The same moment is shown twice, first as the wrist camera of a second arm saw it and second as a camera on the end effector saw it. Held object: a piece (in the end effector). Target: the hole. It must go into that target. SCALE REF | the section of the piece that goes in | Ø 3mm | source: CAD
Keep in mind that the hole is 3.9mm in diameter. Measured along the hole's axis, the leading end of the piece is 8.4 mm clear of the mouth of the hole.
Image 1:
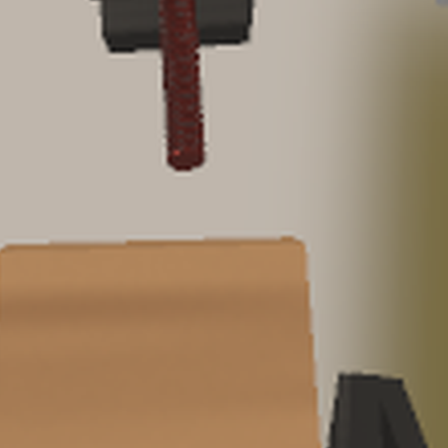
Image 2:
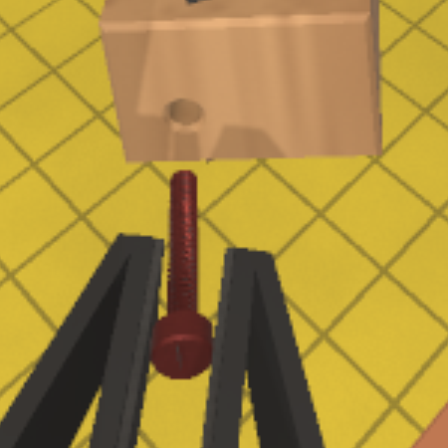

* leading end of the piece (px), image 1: [186, 161]
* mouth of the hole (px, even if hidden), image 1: [184, 275]
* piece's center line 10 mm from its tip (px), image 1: [179, 43]
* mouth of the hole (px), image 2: [184, 116]
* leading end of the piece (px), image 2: [183, 179]
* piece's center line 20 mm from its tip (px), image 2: [182, 354]
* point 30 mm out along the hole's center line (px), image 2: [137, 373]
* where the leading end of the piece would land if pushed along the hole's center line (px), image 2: [194, 118]
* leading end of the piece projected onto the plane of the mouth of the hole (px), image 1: [189, 280]

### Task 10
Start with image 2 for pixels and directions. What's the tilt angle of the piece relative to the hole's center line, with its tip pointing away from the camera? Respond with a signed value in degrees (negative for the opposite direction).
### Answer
3

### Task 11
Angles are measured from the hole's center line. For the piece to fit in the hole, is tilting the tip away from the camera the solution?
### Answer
No

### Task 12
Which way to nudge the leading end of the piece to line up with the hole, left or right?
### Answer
left

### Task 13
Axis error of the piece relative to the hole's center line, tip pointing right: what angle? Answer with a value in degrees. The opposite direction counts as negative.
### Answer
-7

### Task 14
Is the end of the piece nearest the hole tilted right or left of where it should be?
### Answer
left
